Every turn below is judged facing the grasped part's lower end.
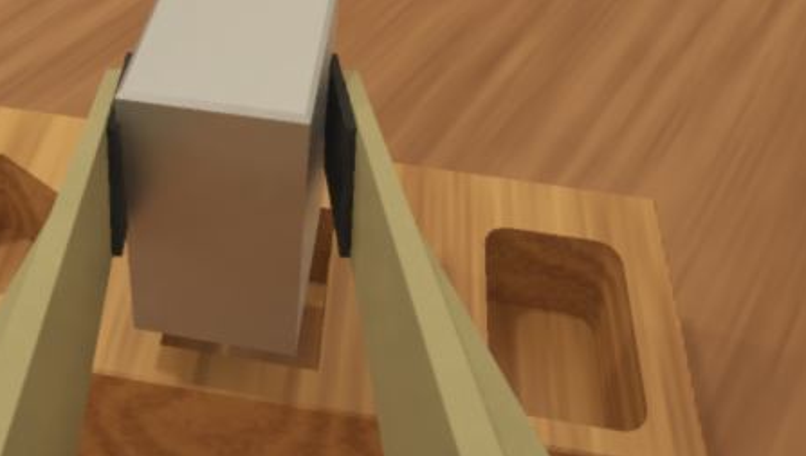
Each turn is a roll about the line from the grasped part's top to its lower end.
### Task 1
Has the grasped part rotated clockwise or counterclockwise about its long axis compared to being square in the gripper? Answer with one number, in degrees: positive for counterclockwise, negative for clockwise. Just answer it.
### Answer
+11
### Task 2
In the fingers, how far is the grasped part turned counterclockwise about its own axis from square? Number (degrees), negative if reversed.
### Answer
+11
